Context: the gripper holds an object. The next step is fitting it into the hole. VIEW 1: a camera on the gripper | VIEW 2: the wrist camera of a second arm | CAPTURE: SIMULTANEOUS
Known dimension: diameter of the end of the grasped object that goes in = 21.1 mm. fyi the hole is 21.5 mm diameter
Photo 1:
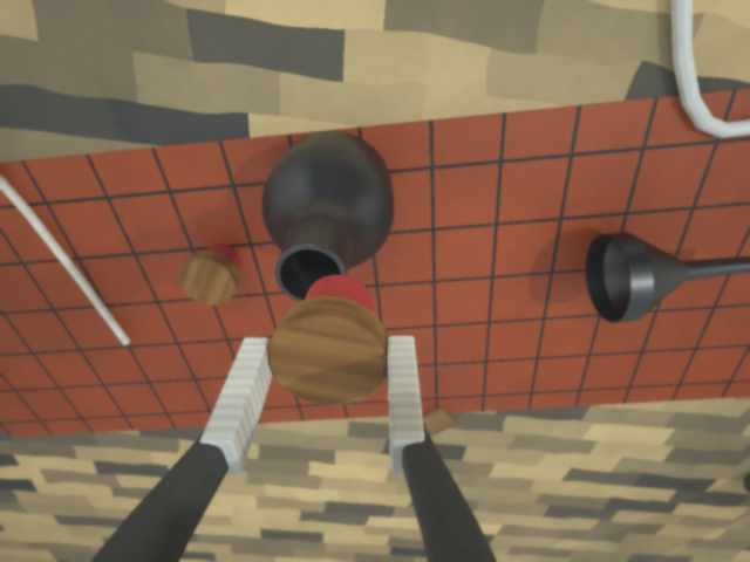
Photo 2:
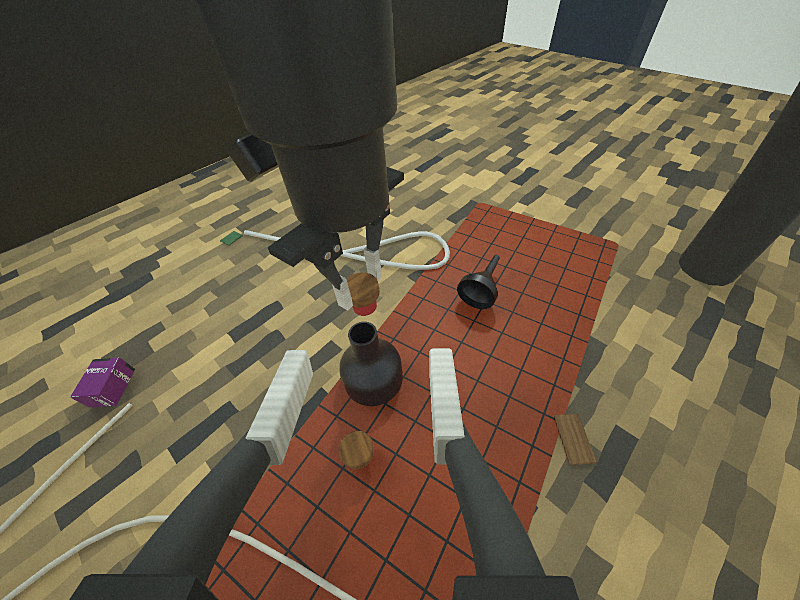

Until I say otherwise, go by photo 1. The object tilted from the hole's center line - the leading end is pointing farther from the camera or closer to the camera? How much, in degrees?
0°
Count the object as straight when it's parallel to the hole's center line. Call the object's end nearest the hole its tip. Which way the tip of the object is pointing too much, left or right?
It points too much to the right.
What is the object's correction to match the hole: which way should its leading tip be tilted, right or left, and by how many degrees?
Left, 2 degrees
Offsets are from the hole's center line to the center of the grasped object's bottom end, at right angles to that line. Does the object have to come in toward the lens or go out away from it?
out
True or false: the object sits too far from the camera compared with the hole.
False
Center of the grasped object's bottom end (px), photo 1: (339, 303)
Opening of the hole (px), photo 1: (310, 276)
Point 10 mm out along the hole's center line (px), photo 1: (306, 292)
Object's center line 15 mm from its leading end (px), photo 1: (333, 336)
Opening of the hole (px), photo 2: (362, 332)
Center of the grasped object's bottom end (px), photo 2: (364, 306)
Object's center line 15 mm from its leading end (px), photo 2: (361, 294)
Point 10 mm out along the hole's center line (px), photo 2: (360, 326)
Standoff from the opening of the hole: 21.5 mm
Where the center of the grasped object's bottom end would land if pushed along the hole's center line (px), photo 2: (368, 321)
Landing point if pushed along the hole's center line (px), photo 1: (344, 266)
